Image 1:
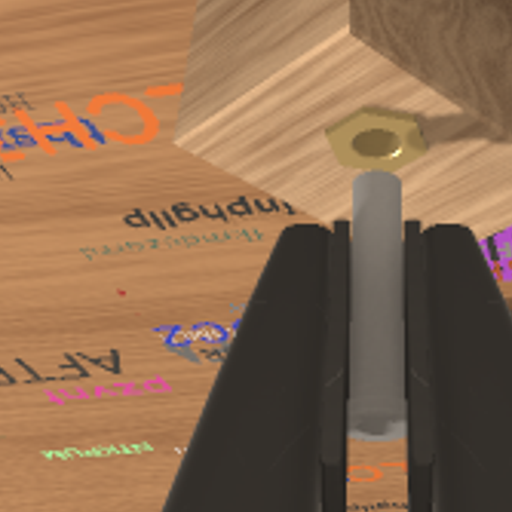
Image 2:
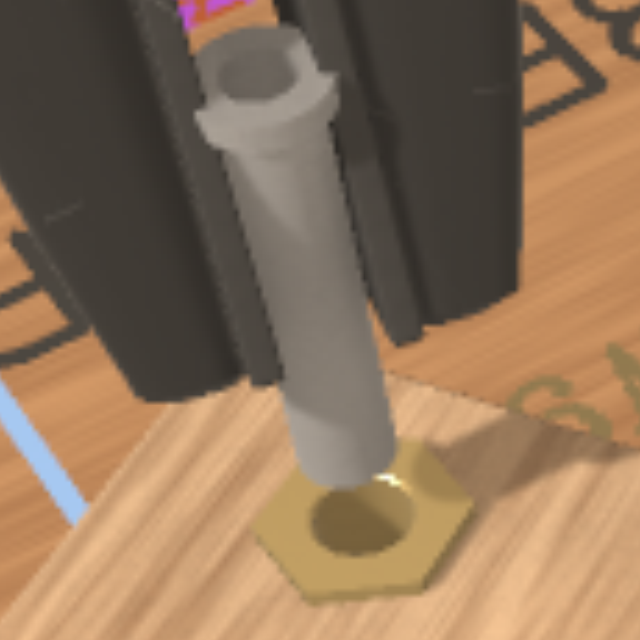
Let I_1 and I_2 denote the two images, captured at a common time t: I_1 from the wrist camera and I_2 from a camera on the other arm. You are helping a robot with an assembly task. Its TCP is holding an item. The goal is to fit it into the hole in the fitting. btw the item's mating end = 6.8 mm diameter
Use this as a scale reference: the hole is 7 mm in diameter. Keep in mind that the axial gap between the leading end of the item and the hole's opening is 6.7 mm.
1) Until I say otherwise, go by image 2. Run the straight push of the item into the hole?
Yes. It's lined up and straight, so slide it straight in.

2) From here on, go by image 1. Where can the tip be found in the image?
[377, 184]

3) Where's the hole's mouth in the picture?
[377, 144]

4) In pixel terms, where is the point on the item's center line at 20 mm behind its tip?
[377, 318]

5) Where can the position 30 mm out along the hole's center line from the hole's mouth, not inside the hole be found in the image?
[376, 342]

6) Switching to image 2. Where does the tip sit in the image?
[347, 450]

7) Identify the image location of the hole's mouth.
[363, 514]

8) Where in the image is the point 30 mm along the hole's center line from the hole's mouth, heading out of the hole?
[285, 199]

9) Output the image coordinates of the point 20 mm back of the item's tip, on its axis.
[297, 239]

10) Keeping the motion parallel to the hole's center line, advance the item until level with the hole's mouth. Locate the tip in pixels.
[363, 514]

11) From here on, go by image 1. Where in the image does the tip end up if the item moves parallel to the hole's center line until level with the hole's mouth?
[377, 144]
